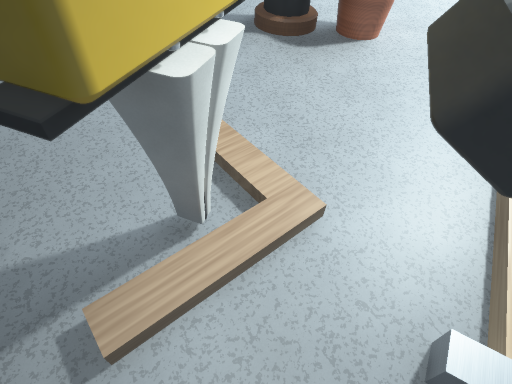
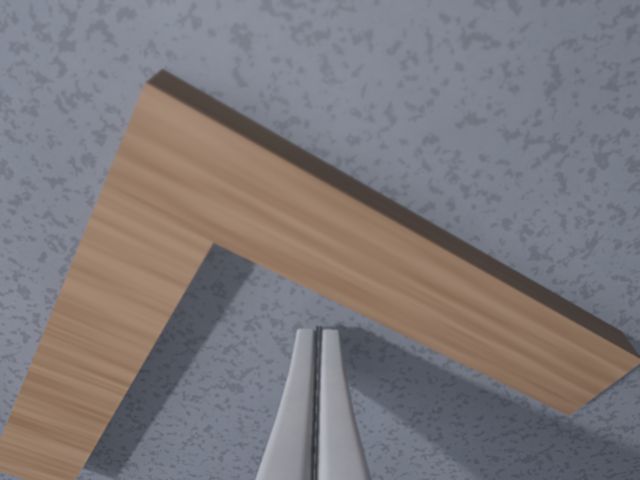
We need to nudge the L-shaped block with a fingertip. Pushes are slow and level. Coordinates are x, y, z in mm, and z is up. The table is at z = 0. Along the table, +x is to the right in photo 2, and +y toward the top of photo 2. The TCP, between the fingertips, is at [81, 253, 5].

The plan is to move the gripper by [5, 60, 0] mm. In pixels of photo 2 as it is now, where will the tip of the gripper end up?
[341, 157]

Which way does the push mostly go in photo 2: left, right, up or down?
up

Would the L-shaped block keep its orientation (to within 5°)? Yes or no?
No
